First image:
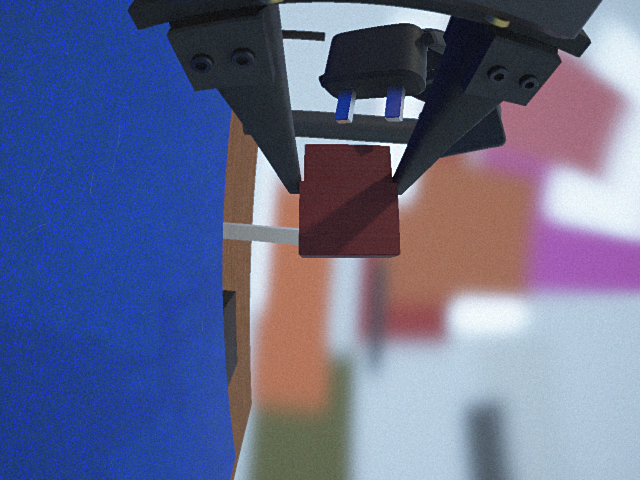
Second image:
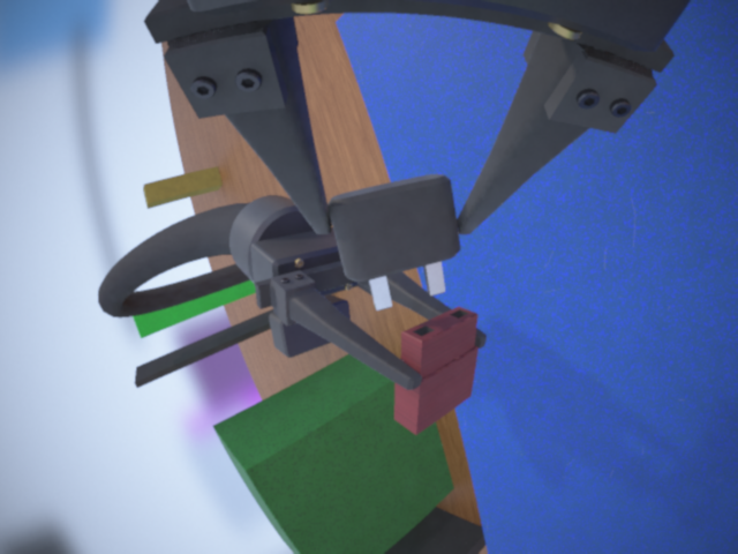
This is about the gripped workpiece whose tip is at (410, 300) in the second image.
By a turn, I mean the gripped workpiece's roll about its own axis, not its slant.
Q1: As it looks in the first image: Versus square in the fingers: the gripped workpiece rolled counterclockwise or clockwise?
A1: clockwise

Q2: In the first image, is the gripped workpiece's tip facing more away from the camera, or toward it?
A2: toward

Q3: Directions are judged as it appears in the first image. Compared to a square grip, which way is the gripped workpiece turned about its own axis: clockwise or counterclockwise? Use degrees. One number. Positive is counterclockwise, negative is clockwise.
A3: -9

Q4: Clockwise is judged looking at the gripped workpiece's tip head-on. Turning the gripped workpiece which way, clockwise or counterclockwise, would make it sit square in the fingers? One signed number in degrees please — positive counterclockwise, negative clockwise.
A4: +9
